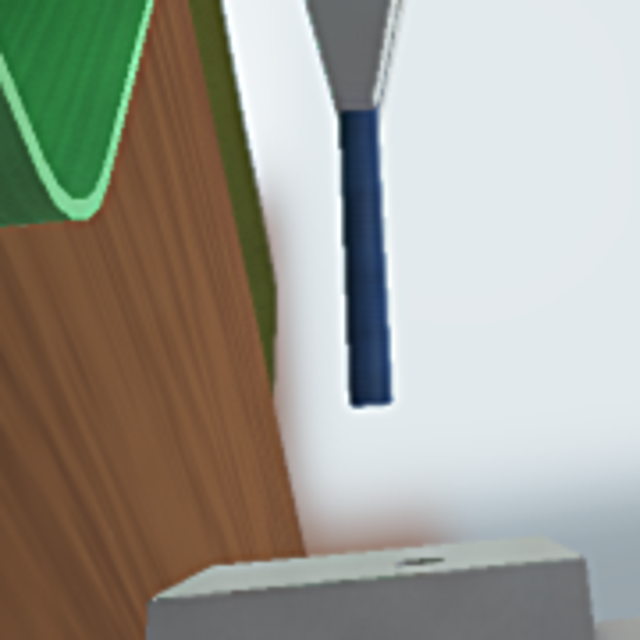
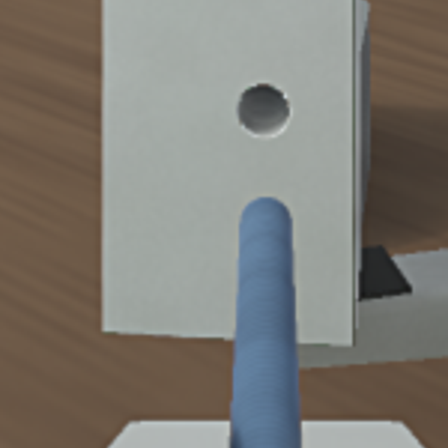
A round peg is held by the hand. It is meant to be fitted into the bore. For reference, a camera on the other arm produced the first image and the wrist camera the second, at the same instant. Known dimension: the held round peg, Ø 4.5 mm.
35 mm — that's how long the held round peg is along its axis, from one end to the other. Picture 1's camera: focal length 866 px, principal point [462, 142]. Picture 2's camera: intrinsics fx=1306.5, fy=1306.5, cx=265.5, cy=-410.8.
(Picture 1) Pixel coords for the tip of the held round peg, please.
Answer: [371, 406]

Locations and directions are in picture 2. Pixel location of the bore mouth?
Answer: [263, 111]

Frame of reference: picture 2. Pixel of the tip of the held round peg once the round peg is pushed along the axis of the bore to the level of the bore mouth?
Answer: [280, 149]

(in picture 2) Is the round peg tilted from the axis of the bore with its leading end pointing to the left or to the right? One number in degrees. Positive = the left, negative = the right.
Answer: +5

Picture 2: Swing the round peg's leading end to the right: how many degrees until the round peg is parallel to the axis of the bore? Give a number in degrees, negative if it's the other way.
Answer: +5

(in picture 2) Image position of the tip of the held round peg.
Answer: [266, 220]

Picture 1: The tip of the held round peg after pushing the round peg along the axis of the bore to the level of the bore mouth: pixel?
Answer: [378, 567]

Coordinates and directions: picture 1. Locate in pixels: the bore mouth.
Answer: [417, 562]

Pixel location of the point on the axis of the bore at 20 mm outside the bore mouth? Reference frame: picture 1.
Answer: [404, 345]

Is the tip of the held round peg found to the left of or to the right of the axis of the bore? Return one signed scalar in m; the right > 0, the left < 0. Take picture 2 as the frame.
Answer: +0.002

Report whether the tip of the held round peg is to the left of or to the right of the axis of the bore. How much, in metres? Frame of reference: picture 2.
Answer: 0.002 m right

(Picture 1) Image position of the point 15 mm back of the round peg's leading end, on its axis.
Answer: [364, 252]

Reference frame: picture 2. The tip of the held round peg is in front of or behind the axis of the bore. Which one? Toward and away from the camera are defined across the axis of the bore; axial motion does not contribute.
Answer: behind

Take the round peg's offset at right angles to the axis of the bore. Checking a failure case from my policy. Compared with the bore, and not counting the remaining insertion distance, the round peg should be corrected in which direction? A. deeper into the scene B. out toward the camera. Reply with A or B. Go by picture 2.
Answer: B

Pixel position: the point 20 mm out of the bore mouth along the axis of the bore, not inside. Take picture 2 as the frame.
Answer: [238, 210]

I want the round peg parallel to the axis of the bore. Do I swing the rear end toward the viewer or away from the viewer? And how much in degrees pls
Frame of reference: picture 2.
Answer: 1° away

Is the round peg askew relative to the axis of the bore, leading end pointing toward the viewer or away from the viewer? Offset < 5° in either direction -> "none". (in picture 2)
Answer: none

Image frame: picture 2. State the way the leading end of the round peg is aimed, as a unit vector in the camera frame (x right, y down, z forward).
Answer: [0.00, 0.00, 1.00]

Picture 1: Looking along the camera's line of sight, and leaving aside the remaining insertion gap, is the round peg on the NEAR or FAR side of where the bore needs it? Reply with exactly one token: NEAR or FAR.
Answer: NEAR
